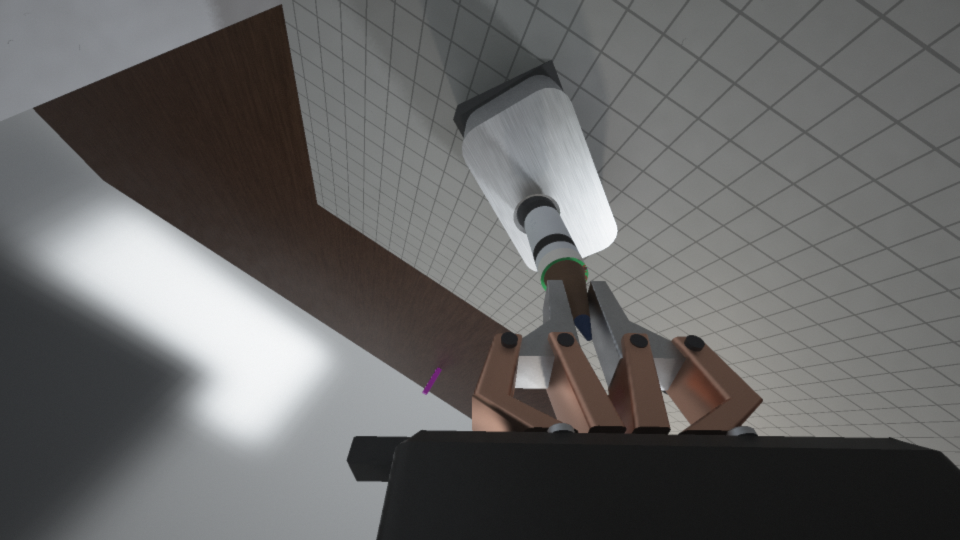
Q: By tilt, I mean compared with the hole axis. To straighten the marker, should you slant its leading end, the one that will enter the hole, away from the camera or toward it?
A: toward

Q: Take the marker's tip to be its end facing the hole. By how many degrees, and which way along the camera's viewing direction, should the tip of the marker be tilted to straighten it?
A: 2.8° toward the camera

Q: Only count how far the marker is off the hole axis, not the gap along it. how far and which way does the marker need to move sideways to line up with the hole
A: 1.5 mm left

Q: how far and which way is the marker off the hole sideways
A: 1.5 mm right

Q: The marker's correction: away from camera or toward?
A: Away from the camera.

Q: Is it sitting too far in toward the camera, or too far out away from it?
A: Too far in toward the camera

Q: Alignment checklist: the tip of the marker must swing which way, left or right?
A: right
